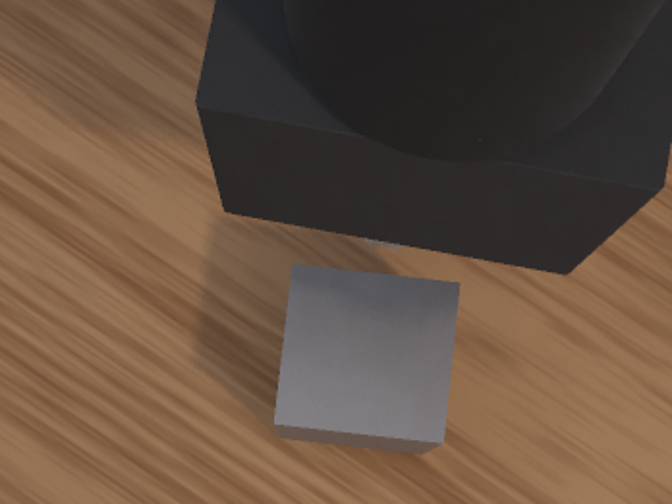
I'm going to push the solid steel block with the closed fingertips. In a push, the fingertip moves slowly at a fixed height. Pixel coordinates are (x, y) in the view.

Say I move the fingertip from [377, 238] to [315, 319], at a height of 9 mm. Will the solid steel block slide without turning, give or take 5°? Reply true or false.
false
